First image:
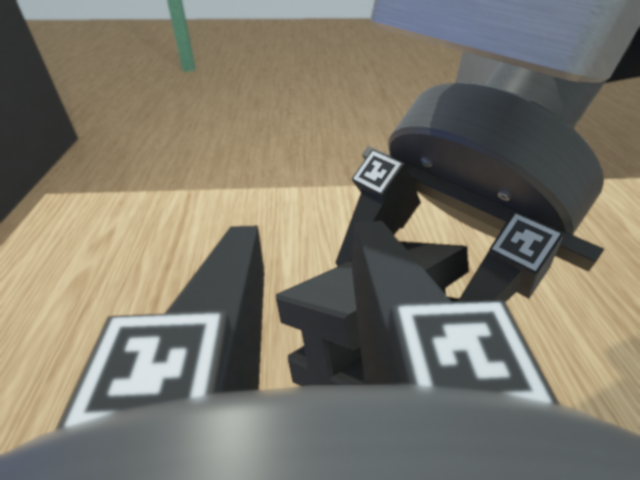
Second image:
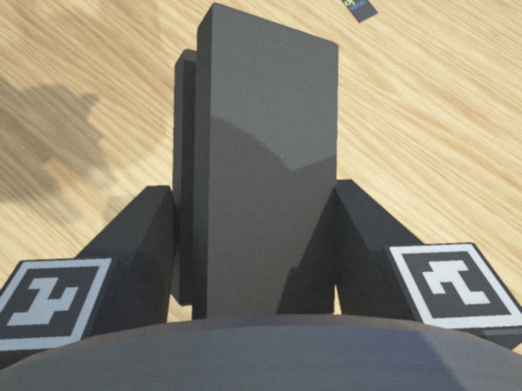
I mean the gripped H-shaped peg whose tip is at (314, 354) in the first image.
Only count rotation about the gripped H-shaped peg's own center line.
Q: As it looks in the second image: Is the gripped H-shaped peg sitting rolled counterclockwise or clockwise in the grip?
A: clockwise
